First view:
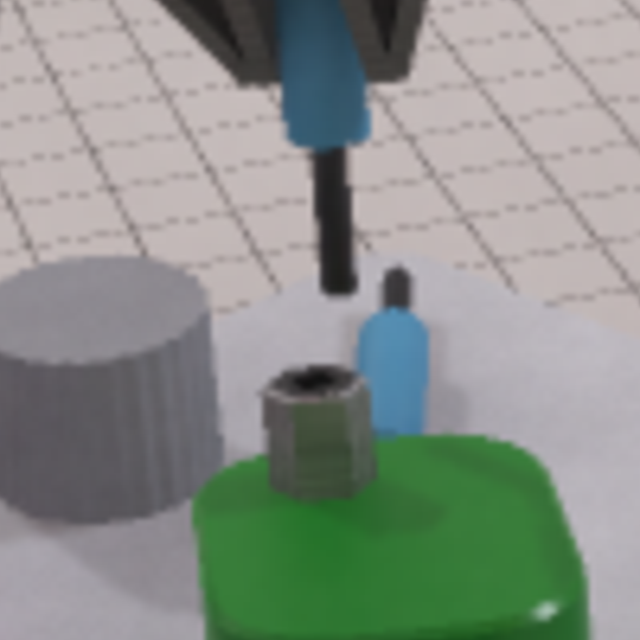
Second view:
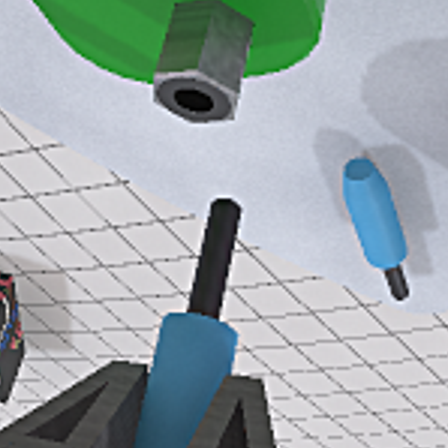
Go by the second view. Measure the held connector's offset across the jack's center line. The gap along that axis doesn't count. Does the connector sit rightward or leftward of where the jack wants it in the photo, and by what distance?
Rightward, 6.6 mm

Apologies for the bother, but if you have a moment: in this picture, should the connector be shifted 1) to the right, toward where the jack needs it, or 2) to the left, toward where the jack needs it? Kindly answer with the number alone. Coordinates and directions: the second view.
2

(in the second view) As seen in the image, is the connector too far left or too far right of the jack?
Too far right

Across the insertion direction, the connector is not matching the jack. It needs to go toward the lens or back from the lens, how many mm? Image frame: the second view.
Toward the lens, 18.7 mm.

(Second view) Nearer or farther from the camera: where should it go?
nearer

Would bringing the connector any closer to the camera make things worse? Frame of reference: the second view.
No
